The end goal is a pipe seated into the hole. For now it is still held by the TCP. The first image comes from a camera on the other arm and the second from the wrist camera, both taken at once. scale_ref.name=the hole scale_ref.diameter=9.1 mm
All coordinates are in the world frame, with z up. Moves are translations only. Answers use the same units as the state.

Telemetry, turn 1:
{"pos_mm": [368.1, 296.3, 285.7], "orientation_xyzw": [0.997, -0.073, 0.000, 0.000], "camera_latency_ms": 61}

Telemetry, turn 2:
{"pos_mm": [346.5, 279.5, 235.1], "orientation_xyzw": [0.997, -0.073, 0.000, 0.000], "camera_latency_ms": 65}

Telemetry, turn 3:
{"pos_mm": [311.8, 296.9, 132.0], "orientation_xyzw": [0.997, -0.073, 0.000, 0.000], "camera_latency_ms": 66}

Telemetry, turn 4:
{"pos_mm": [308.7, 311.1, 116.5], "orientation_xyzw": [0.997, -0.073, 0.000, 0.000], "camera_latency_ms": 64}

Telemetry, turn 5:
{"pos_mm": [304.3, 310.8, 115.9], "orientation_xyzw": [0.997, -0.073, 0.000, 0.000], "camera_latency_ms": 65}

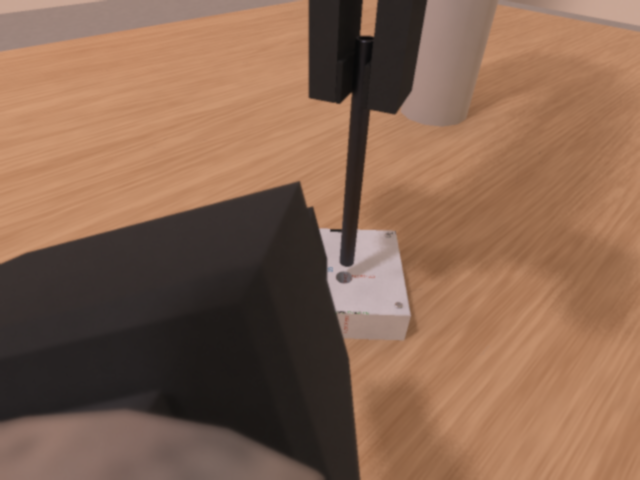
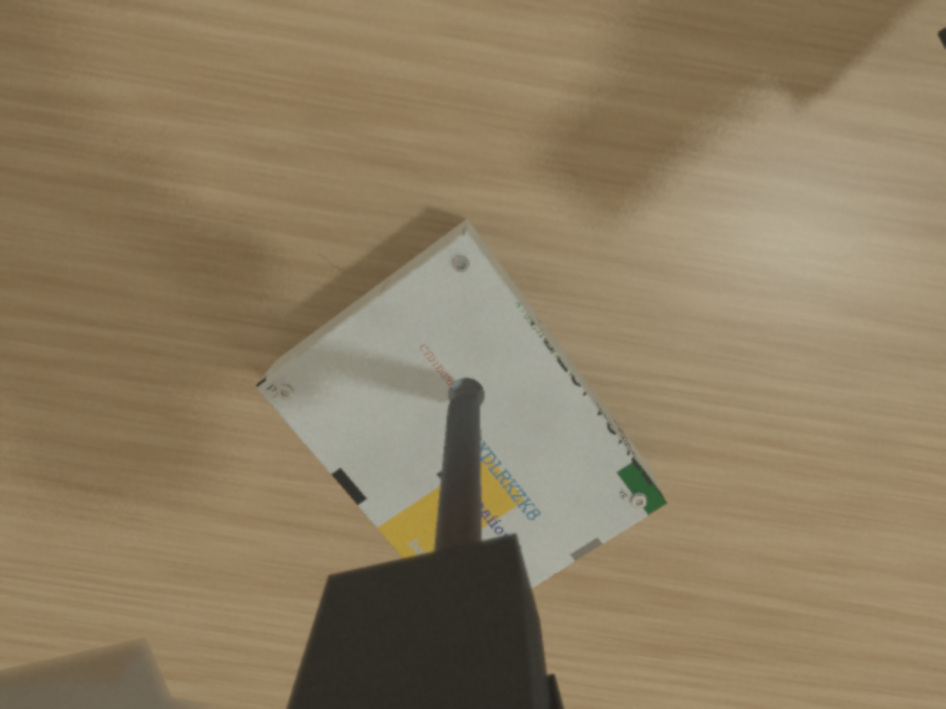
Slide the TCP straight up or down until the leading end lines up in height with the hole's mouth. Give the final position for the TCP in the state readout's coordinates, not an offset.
[304.3, 310.8, 104.1]
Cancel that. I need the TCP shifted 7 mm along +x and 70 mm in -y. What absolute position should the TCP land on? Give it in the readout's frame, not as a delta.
[311.3, 240.8, 115.9]
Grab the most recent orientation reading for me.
[0.997, -0.073, 0.000, 0.000]
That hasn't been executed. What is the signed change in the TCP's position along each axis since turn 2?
[-42.2, 31.3, -119.2]
